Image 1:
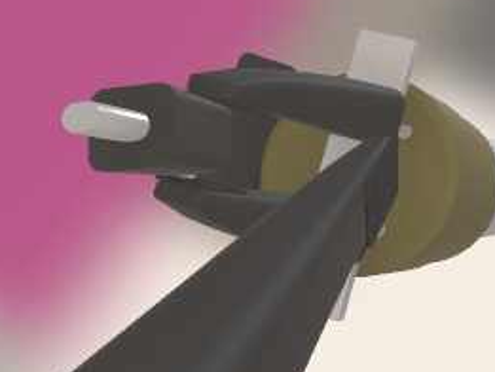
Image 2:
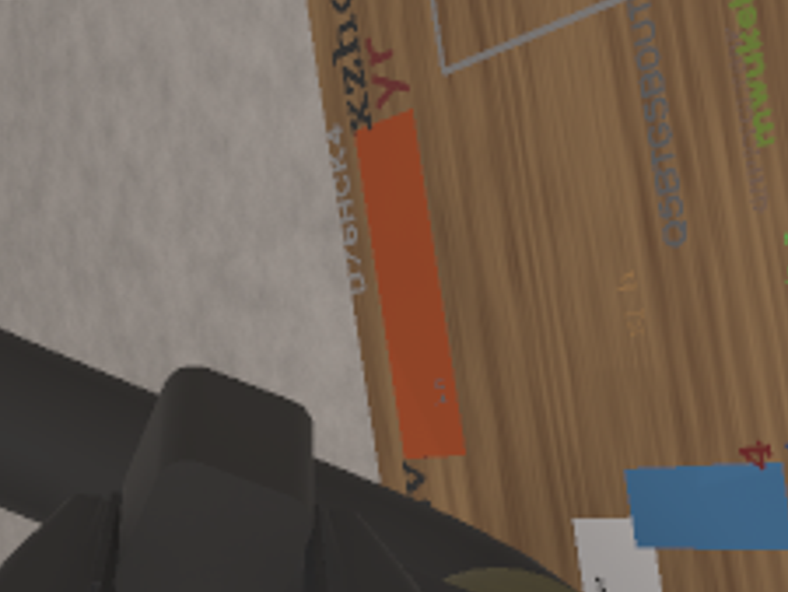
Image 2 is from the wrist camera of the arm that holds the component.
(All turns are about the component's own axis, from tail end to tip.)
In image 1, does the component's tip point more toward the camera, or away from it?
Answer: toward
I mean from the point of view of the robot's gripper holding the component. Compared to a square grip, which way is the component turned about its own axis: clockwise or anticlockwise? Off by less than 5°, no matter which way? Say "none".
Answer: clockwise
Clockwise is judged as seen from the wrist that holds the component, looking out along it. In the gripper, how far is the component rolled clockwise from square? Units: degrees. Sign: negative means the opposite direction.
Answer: +18.5
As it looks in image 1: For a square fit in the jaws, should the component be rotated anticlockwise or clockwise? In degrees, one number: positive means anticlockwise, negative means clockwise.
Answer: -18.5
